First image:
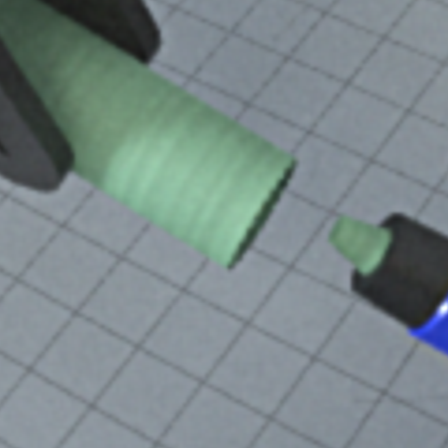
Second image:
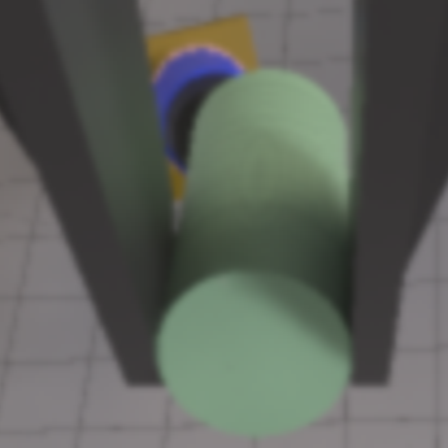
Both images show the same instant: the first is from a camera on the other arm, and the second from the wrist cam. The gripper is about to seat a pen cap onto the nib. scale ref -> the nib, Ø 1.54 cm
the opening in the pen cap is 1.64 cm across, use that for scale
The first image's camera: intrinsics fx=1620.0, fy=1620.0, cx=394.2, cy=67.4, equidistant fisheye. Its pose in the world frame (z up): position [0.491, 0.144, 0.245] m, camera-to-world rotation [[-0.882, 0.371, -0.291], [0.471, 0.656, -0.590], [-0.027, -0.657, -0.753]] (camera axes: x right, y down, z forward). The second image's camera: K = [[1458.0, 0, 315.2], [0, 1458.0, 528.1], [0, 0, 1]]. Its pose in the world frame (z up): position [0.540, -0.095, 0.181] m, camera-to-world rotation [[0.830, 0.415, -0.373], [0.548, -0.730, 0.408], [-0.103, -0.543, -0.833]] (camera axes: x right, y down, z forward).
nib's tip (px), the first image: (336, 228)
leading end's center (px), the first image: (264, 215)
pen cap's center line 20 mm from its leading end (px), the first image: (148, 143)
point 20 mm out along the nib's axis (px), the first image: (222, 161)
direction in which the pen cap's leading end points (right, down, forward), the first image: [0.86, 0.51, -0.06]
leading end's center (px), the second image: (270, 142)
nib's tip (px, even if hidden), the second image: (228, 144)
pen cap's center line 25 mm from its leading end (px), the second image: (263, 236)
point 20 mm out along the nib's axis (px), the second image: (241, 166)
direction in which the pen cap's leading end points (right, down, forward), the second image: [0.01, -0.62, 0.78]
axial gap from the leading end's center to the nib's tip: 11.2 mm
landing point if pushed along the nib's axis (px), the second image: (261, 131)
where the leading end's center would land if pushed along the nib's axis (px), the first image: (328, 252)

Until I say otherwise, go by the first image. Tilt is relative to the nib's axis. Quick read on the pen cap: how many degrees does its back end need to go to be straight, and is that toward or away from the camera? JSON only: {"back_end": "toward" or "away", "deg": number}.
{"back_end": "toward", "deg": 18}

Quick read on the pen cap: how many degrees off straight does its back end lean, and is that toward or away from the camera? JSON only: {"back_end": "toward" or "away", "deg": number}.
{"back_end": "away", "deg": 18}

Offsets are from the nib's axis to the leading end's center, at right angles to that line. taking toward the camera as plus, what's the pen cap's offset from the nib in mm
+3.1 mm

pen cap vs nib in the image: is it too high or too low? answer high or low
low

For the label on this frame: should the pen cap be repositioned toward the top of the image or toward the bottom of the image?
Top
